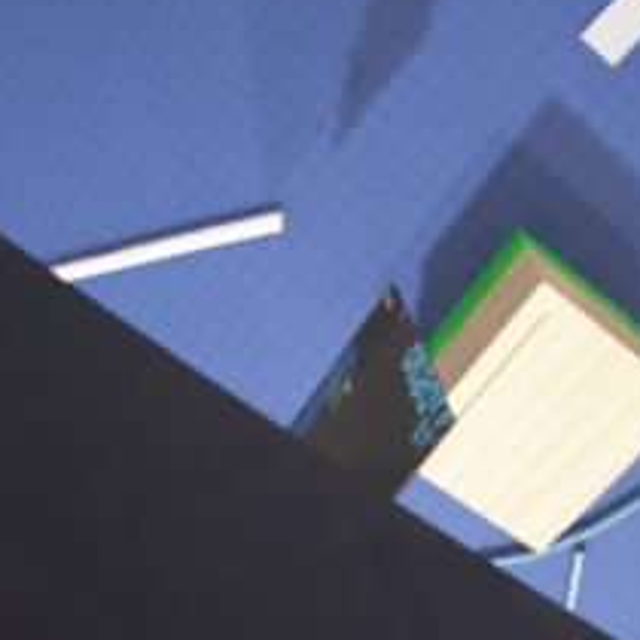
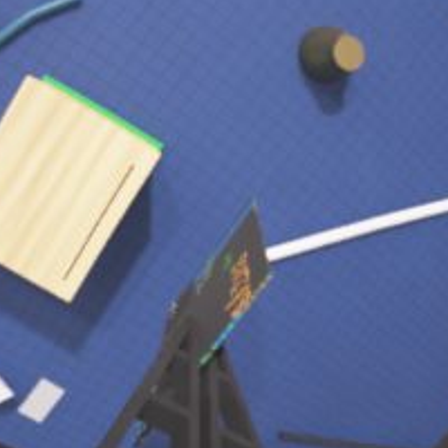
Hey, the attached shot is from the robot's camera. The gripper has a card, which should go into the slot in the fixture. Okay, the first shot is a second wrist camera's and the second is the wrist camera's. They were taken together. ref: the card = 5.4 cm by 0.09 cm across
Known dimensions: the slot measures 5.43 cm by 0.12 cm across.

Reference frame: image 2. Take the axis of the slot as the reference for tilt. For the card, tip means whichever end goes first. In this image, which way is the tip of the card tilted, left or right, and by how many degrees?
Right, 11 degrees

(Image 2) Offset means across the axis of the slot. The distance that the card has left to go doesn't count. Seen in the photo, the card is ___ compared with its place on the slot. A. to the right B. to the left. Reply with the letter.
A

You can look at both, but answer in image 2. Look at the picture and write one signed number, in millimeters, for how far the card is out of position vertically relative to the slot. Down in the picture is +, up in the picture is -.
+9 mm

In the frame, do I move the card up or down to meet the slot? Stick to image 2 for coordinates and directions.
up

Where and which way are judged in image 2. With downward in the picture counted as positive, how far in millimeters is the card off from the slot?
+9 mm

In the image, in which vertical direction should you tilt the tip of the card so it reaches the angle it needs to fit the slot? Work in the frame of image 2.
Down

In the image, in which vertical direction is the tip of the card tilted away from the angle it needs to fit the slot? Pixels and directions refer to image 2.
Up
